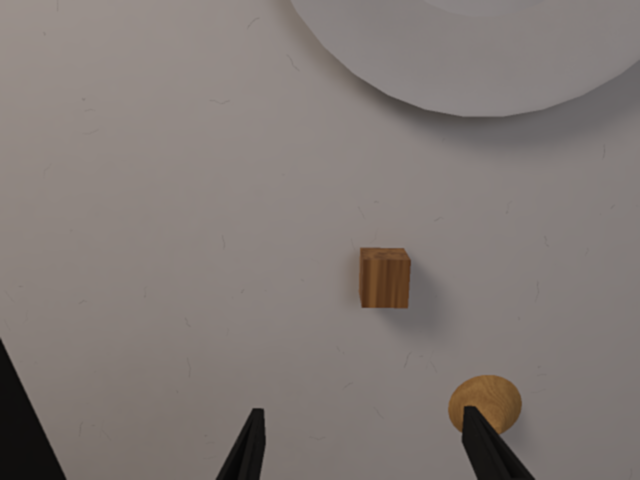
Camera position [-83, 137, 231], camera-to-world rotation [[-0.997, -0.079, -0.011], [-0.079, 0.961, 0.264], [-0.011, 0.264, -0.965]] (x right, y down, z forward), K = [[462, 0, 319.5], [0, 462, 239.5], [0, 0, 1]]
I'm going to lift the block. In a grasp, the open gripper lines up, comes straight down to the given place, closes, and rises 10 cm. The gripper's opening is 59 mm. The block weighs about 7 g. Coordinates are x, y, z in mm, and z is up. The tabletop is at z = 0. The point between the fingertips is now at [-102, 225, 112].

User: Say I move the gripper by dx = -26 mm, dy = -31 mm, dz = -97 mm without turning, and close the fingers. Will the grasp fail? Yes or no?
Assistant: Yes

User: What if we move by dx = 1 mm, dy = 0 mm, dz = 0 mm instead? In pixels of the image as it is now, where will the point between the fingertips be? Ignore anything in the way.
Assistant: [360, 424]

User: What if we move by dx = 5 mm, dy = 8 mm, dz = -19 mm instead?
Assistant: [343, 406]

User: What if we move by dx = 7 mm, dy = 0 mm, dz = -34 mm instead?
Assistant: [337, 363]

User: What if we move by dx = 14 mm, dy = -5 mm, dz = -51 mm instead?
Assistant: [321, 330]

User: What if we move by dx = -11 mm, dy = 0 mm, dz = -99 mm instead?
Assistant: [369, 299]

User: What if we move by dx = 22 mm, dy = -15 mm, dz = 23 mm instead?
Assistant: [289, 426]

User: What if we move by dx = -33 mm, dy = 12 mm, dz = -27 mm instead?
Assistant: [444, 412]
